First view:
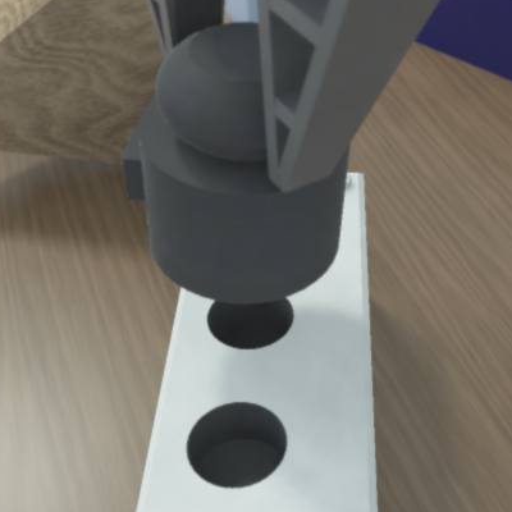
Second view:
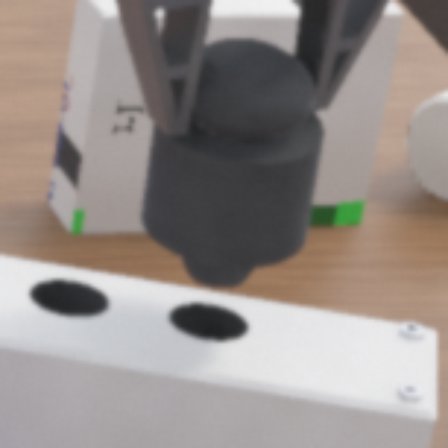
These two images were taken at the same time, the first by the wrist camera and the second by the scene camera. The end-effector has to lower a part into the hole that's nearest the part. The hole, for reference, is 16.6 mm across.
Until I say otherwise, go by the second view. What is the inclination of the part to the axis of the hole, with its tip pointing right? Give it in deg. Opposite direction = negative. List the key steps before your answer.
Tip at (216, 273)
30 mm back along its center line: (237, 138)
If it were straight, that would be at (241, 134)
The difference has a component of 3.4 px left
At about 5.18 px/mm, that's 3.4 / 5.18 = 0.7 mm
Its top leans asin(0.7 / 30) = 1° that way, so its tip points right
Answer: 1

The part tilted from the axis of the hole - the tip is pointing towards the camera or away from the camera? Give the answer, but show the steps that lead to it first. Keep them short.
If it were straight, the part would be seen about 64° from end-on
It's seen about 60° from end-on
Its top leans 64 - 60 = 4° towards the camera, so its tip points away from the camera
Answer: Away

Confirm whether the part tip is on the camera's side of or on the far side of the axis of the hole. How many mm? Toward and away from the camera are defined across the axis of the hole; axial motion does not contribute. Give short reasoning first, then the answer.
The second view: tip at (216, 273), hole at (208, 321)
The first view: tip at (245, 276), hole at (250, 316)
Let g be the gap along the axis, d the offset away from the second view's camera, and s the offset to the right in the second view
s ≈ -0.2 mm
In the second view it looks 9.7 mm out along the axis: 0.89 g + 0.45 d = 9.7
In the first view it looks -0.3 mm across the axis (right is positive): -0.99 d + 0.16 s = -0.3
Solving: g = 10.8 mm, d = 0.3 mm
Answer: Far side, 0.3 mm

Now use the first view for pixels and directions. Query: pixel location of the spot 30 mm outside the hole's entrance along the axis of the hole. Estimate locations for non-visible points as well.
(239, 193)

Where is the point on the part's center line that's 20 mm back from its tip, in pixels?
(245, 193)

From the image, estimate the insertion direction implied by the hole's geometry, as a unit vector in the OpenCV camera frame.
[0.00, 0.77, 0.64]

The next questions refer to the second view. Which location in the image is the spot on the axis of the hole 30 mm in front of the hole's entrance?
(233, 185)

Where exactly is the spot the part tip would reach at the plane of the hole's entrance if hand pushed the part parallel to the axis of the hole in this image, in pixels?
(207, 321)

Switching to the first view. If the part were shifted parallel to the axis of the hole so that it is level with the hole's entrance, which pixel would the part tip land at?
(248, 316)
